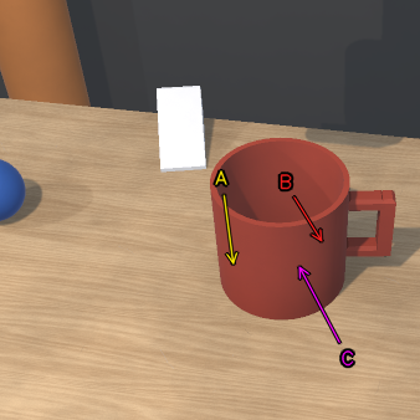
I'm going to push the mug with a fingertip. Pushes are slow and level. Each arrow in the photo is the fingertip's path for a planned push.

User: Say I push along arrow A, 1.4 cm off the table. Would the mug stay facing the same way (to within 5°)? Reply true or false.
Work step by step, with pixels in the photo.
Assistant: The push goes from (224, 195) to (233, 263).
In the photo, it goes mostly down.
The center of mass is at (291, 236). Projected to the push's height, it's at (291, 257).
The push's line passes left of the center of mass.
Pushing down, left of the center of mass, turns it counterclockwise.
Answer: false
